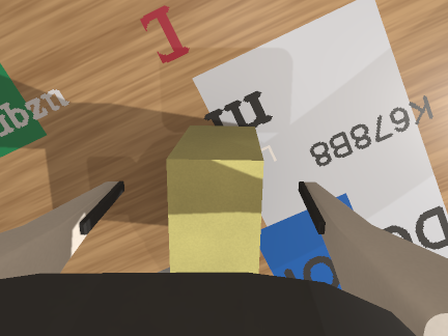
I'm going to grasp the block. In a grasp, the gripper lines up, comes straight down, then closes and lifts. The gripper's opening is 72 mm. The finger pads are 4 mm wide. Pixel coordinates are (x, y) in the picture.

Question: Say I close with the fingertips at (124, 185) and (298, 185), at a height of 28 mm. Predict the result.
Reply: It's held firmly, and lifts cleanly.
